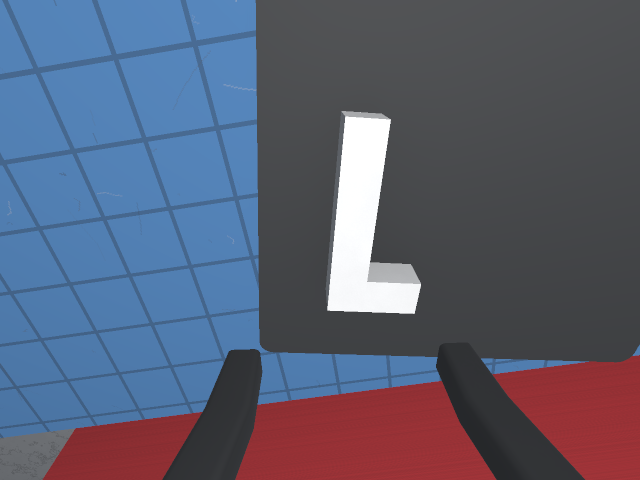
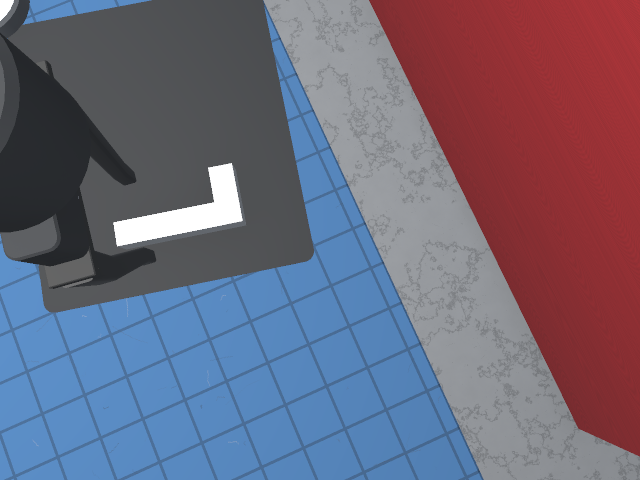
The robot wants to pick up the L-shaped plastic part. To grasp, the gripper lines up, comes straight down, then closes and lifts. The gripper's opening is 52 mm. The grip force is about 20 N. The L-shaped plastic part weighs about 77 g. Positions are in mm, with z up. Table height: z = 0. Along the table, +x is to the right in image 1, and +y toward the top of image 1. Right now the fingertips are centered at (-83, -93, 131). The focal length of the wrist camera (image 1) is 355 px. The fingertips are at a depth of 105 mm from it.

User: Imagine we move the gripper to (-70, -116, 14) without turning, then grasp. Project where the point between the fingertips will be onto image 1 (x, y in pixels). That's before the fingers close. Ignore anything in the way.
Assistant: (349, 247)

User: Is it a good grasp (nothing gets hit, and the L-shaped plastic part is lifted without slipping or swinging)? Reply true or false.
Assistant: true

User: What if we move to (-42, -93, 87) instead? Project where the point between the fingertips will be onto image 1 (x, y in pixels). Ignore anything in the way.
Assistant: (439, 278)

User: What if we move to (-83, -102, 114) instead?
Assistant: (343, 344)

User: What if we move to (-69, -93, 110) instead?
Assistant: (383, 314)

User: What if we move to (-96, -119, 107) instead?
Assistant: (308, 366)

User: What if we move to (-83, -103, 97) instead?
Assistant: (339, 316)

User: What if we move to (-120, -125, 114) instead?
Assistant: (243, 393)

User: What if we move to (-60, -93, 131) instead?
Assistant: (427, 358)

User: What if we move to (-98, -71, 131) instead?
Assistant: (295, 299)
